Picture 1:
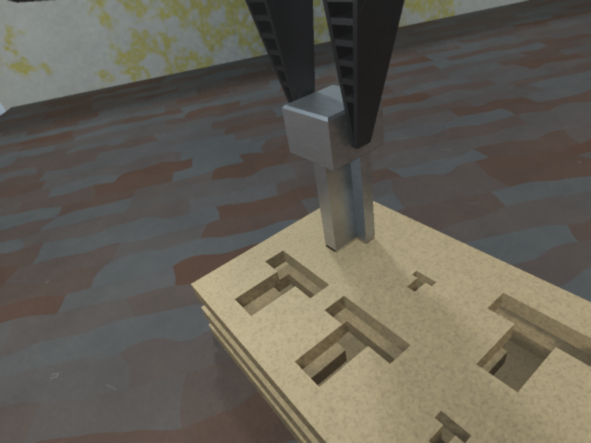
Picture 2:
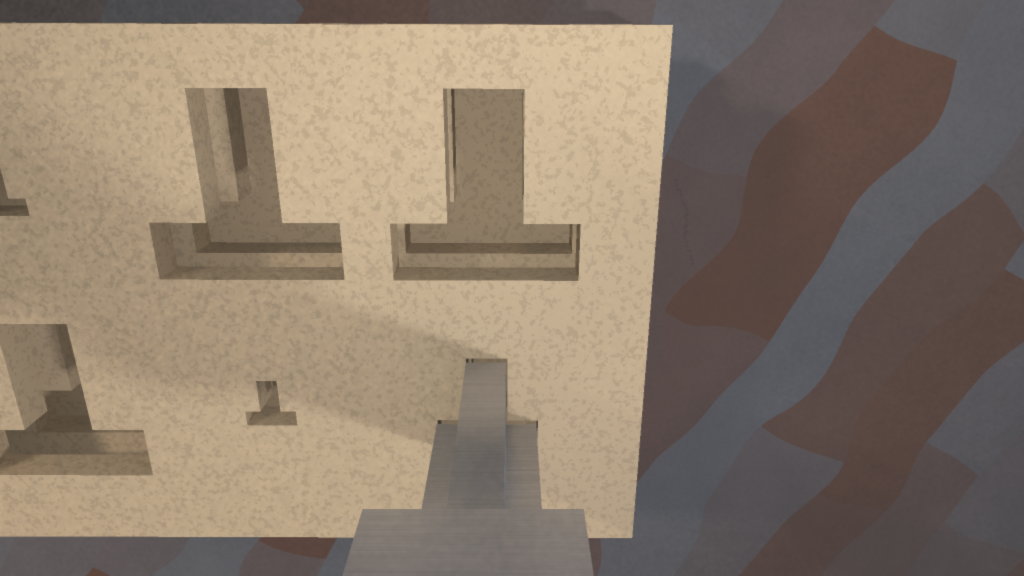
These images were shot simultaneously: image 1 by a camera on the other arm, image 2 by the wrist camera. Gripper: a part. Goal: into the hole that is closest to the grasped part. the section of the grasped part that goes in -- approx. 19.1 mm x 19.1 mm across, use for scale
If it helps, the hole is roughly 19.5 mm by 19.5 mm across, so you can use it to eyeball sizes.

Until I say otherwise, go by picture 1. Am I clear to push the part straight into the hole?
Yes. It's lined up and straight, so push it straight in.
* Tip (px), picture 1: (346, 239)
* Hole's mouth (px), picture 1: (345, 239)
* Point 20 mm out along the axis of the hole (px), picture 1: (342, 204)
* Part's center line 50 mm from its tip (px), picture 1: (335, 142)
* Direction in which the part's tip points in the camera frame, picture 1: [0.16, 0.80, 0.57]
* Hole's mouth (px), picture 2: (487, 404)
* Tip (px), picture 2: (486, 404)
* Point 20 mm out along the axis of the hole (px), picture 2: (483, 466)
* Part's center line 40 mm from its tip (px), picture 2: (477, 553)
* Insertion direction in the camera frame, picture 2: [0.00, -0.36, 0.93]
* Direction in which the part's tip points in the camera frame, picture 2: [0.00, -0.36, 0.93]
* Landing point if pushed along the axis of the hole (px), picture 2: (486, 404)
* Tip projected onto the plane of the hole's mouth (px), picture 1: (346, 239)
